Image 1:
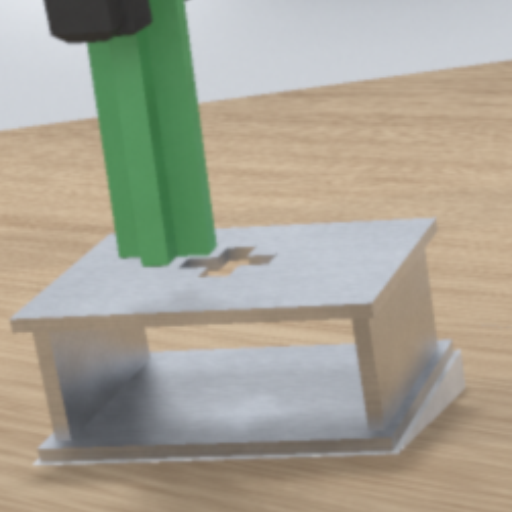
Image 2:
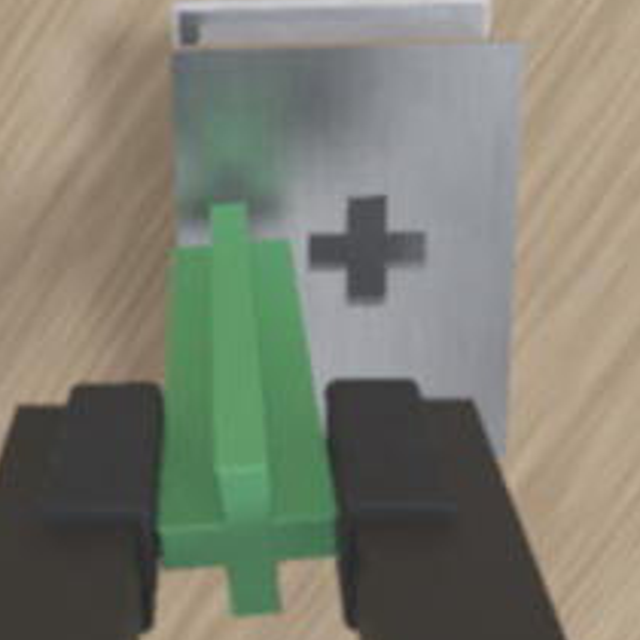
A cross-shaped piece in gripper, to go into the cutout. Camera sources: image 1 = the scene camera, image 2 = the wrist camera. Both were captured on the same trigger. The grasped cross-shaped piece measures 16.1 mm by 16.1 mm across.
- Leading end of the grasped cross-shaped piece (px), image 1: (168,253)
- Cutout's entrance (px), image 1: (227,261)
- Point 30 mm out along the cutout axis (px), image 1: (199,99)
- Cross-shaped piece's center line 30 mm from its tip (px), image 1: (144,81)
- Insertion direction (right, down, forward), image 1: [0.09, 0.92, 0.39]
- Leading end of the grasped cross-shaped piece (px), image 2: (232,257)
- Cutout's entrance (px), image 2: (366,251)
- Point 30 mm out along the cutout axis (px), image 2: (395,354)
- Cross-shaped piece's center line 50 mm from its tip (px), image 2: (246,489)
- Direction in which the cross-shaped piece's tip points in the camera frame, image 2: [-0.01, -0.28, 0.96]
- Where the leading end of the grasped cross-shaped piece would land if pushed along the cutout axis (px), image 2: (232,234)
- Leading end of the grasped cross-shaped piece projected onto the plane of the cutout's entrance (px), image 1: (176,297)
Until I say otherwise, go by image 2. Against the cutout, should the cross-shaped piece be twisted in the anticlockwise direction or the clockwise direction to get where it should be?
clockwise
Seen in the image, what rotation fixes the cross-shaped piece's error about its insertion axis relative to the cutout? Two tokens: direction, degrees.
clockwise 4
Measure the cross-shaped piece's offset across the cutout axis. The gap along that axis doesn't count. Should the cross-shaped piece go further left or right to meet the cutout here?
right
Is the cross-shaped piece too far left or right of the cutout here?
left
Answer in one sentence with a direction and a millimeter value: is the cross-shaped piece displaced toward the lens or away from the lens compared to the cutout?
It is displaced 5.5 mm toward the lens.
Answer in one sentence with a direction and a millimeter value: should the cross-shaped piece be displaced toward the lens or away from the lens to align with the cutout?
It should be displaced 5.5 mm away from the lens.
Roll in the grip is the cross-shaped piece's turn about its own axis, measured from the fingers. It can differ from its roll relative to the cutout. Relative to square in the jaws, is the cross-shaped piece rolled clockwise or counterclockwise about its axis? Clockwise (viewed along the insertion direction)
Counterclockwise
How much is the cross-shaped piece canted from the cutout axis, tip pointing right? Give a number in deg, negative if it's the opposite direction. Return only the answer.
-1
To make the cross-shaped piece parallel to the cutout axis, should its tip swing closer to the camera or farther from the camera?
Farther
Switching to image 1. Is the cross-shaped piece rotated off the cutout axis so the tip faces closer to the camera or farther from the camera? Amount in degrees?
Closer, 1 degree
